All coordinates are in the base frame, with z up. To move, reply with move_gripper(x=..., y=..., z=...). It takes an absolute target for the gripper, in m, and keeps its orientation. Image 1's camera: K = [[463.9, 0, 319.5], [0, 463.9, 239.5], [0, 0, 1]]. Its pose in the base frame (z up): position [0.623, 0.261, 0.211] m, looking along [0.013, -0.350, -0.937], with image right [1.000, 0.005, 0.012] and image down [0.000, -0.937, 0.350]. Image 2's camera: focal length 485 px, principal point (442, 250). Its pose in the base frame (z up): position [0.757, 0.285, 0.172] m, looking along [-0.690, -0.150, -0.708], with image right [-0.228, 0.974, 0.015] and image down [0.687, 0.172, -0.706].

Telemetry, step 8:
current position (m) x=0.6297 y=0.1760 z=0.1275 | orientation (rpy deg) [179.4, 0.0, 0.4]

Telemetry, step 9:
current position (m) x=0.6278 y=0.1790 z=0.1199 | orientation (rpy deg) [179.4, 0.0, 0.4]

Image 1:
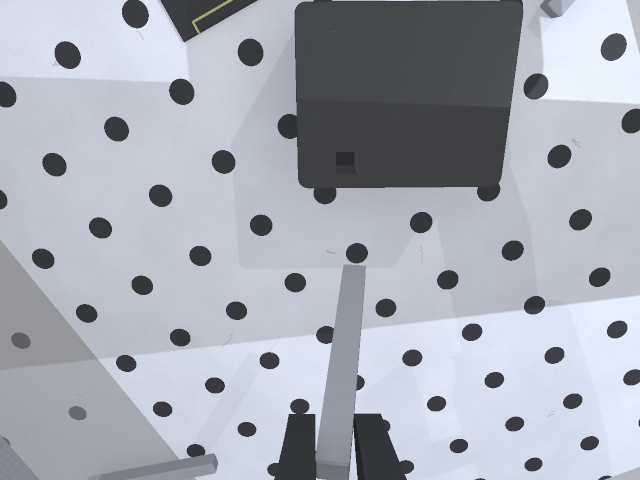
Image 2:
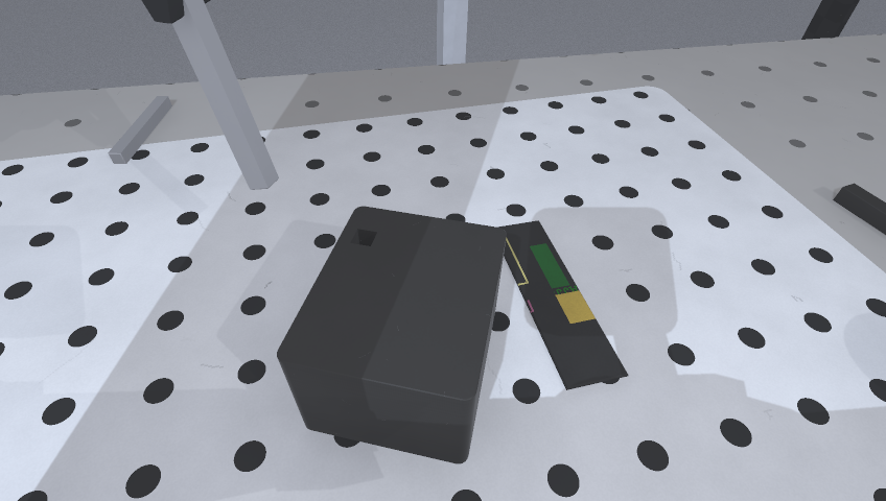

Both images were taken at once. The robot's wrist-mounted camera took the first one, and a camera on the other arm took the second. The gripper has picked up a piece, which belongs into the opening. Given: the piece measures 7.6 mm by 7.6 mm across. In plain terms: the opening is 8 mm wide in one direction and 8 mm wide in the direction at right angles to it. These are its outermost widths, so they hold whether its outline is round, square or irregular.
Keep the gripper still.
move_gripper(x=0.6278, y=0.1790, z=0.1199)
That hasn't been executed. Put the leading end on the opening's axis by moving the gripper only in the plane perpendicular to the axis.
move_gripper(x=0.6257, y=0.2131, z=0.1199)
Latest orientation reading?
[179.4, 0.0, 0.4]
